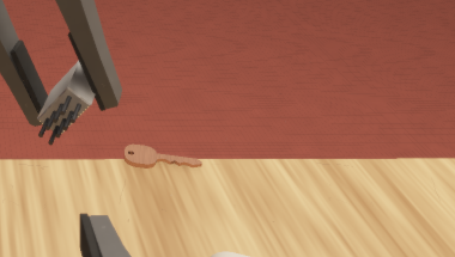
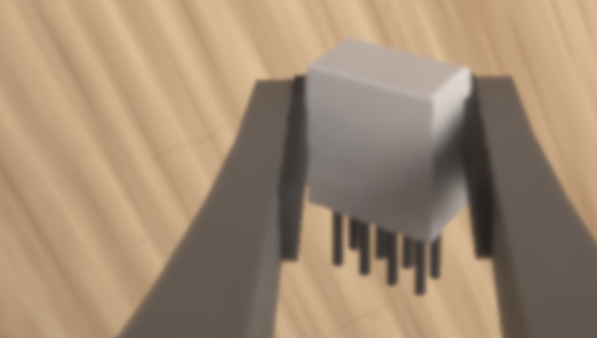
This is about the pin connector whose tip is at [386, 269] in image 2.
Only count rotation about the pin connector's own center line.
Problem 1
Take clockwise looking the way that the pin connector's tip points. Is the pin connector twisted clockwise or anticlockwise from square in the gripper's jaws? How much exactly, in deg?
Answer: clockwise, 30 degrees
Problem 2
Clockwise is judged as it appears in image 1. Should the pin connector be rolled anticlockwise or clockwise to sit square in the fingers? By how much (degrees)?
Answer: clockwise, 30 degrees
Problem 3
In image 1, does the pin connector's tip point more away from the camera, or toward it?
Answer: toward
